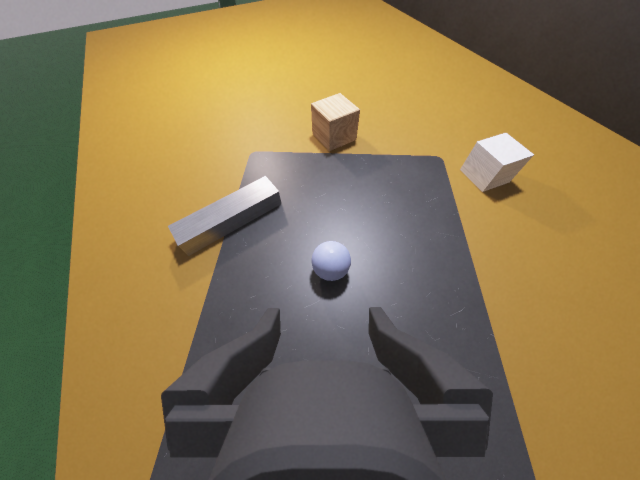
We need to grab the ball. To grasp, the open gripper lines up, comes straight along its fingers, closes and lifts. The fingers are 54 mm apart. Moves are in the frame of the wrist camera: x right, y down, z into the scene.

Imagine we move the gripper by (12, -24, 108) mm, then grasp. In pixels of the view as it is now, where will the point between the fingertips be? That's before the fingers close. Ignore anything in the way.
(334, 264)

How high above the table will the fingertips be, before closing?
37 mm

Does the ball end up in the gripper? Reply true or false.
false

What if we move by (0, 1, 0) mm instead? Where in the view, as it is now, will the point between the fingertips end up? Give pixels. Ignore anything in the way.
(324, 323)

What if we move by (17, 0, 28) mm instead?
(347, 308)
